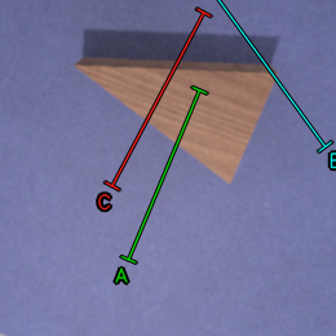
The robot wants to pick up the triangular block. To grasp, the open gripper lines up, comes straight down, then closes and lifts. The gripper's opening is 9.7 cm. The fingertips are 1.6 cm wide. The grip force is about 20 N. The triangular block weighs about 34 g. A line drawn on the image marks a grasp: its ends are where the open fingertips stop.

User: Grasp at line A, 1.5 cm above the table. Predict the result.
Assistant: A finger hits the triangular block on the way in.
